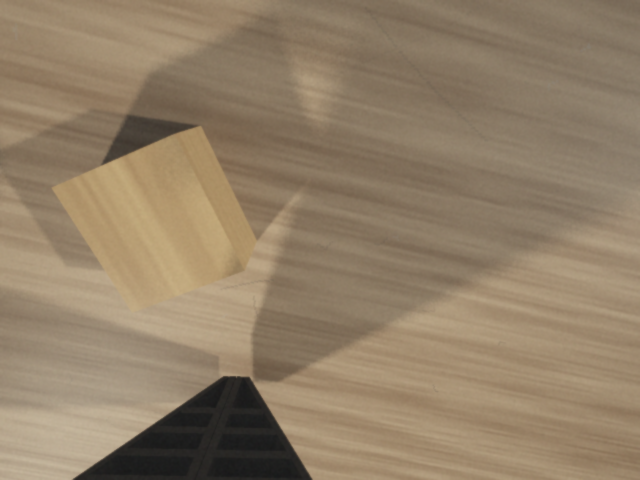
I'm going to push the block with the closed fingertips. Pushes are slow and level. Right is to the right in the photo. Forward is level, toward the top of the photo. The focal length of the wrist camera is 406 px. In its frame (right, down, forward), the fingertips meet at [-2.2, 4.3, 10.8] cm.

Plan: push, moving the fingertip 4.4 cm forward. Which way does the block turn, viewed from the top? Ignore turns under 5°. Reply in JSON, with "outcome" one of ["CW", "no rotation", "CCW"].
{"outcome": "CCW"}

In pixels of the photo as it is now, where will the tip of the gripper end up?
[225, 247]

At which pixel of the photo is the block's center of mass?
[167, 217]

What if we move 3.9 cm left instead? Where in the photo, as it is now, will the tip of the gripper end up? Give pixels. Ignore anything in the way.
[91, 399]

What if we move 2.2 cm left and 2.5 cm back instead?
[167, 469]

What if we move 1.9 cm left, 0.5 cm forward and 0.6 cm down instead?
[172, 370]

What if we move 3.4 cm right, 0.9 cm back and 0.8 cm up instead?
[366, 452]
